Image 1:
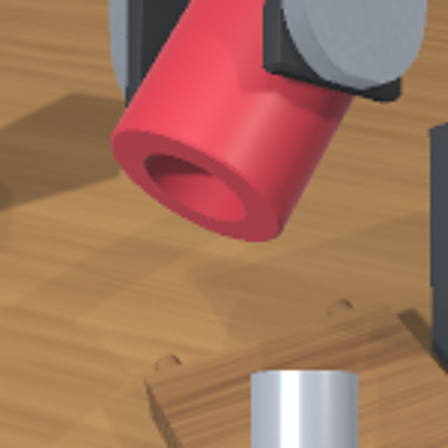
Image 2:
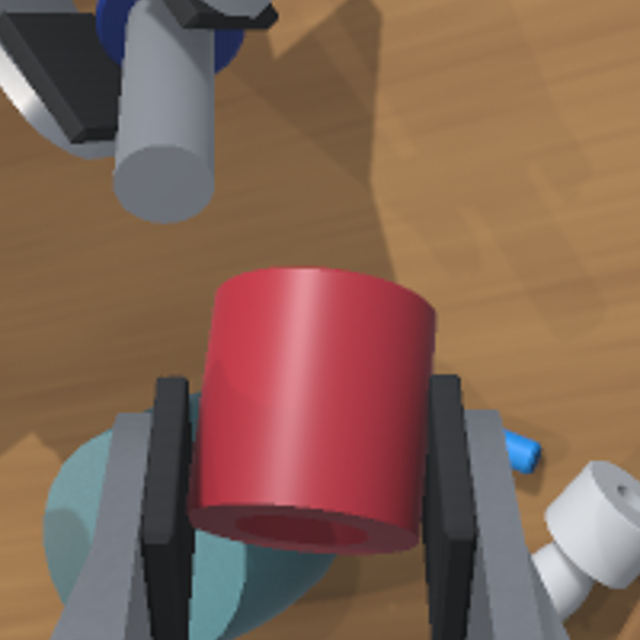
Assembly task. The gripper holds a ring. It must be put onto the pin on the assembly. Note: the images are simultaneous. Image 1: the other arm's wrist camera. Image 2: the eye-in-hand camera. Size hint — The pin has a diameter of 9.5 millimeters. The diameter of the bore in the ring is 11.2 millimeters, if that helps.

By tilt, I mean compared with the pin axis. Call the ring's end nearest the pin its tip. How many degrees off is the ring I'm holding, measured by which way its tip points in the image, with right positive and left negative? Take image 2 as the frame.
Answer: 8°
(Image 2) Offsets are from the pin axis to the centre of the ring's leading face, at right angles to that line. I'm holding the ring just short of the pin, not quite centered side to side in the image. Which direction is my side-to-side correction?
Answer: Leftward.
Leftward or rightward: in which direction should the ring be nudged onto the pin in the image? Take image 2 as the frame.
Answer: Leftward
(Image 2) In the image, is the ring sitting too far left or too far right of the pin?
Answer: Right
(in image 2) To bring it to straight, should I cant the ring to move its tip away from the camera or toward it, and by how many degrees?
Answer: Tip away from the camera, 28°
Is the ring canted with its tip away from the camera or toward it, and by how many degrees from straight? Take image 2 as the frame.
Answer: Tip toward the camera, 28°
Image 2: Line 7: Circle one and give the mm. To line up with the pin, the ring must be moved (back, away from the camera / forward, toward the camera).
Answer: Back, away from the camera, 2 mm
